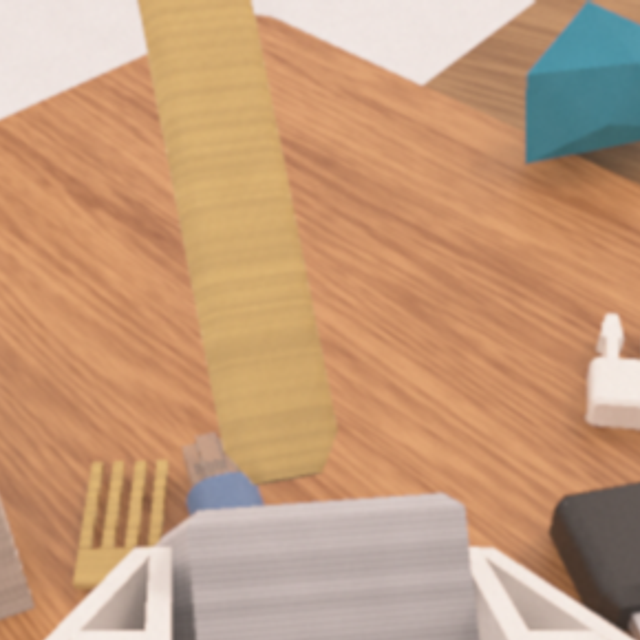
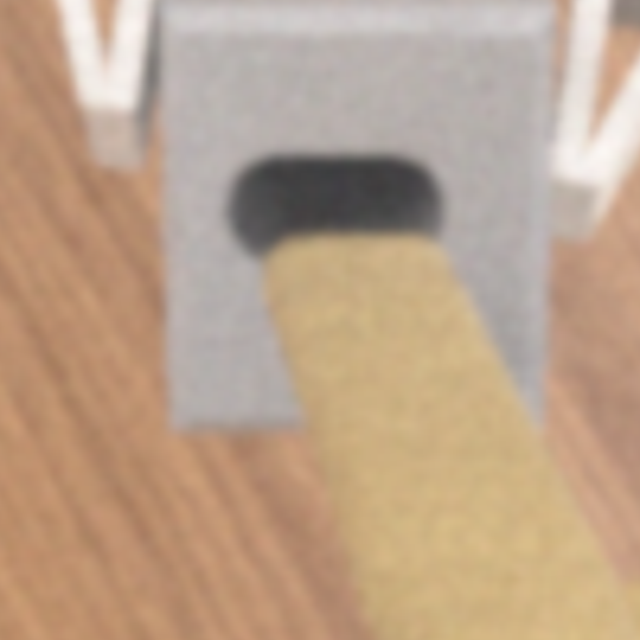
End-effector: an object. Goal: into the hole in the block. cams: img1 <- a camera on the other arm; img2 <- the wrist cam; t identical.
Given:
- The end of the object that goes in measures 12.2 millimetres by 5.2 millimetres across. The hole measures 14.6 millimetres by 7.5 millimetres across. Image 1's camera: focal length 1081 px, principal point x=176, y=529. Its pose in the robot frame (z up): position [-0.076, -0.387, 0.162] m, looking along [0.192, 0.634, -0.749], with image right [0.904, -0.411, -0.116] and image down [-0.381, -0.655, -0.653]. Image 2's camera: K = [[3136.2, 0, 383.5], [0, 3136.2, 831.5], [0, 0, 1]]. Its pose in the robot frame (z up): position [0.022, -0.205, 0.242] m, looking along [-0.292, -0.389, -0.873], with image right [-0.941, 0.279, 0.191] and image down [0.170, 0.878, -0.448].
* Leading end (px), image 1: x=288, y=478
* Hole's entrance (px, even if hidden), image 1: x=305, y=515
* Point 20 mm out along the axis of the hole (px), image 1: x=286, y=322
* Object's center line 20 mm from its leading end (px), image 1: x=251, y=291
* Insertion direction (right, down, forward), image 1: [0.09, 0.99, -0.09]
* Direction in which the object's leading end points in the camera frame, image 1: [0.18, 0.98, -0.07]
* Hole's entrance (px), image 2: x=335, y=210
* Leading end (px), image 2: x=349, y=260
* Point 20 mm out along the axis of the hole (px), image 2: x=338, y=297
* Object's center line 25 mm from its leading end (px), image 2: x=398, y=377
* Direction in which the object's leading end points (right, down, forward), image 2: [-0.12, -0.43, 0.89]
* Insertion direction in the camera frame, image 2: [-0.02, -0.44, 0.90]
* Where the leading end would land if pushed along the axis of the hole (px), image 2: x=348, y=243
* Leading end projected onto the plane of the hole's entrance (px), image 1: x=292, y=518
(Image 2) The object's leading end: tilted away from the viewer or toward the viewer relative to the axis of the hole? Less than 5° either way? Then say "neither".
neither
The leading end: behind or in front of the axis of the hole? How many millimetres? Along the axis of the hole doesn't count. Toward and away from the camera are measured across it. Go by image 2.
2.2 mm behind
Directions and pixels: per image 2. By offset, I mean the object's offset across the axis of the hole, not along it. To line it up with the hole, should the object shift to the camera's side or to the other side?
the camera's side
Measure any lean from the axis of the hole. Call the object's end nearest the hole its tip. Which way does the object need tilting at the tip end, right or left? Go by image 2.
Right
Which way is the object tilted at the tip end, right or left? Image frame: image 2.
Left
